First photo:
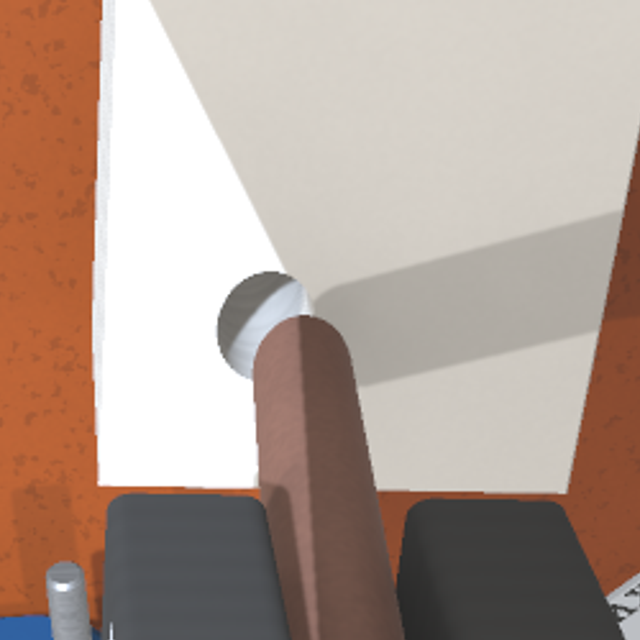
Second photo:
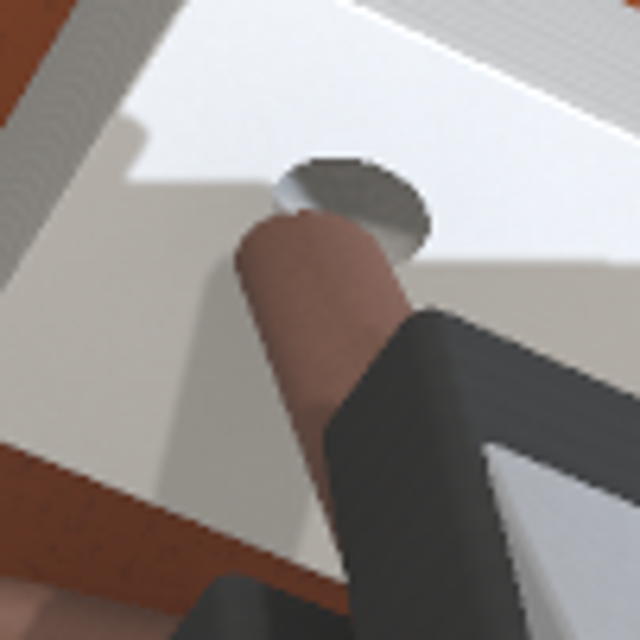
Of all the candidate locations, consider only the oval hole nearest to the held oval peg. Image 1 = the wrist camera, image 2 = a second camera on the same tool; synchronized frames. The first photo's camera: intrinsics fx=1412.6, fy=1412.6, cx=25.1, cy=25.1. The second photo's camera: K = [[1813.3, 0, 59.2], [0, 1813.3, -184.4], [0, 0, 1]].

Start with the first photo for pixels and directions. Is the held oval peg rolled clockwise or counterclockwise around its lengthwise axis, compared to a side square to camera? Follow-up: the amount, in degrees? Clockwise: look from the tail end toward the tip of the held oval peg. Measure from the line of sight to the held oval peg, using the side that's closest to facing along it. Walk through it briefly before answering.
Across its tip, its midline runs from (253, 368) to (351, 376)
Square to the camera, that would run from (253, 376) to (351, 368)
So it's rolled about 10° clockwise
=> 10° clockwise

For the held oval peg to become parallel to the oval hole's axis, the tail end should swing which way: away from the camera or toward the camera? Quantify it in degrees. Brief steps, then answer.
If it were straight, the held oval peg would be seen about 38° from end-on
It's seen about 31° from end-on
Its tail end leans 38 - 31 = 7° toward the camera, so its tip points away from the camera
=> 7° away

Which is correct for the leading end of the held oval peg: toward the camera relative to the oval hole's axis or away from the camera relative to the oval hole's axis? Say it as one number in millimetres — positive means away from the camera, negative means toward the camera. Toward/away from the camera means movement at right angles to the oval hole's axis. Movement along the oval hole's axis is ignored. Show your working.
The first photo: tip at (302, 372), oval hole at (266, 327)
The second photo: tip at (311, 265), oval hole at (350, 214)
Let g be the gap along the axis, d the offset away from the first photo's camera, and s the offset to the right in the first photo
s ≈ 2.1 mm
In the first photo it looks 4.5 mm out along the axis: 0.59 g + 0.81 d - 0.01 s = 4.5
In the second photo it looks 2.9 mm out along the axis: 0.59 g - 0.34 d + 0.73 s = 2.9
Solving: g = 3.9 mm, d = 2.7 mm
=> 2.7

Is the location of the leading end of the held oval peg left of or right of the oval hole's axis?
right

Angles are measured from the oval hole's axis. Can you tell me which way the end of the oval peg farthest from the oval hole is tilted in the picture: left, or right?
Left
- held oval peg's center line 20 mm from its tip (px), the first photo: (319, 511)
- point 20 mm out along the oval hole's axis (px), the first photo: (302, 477)
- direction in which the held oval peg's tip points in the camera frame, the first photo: [0.12, -0.30, 0.95]
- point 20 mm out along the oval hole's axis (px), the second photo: (393, 408)
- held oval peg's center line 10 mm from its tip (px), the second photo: (350, 354)
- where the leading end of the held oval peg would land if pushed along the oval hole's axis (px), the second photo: (305, 232)
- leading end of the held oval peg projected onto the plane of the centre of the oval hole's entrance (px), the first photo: (295, 346)

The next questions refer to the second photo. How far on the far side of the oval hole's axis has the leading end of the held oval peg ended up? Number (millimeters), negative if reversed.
0.8
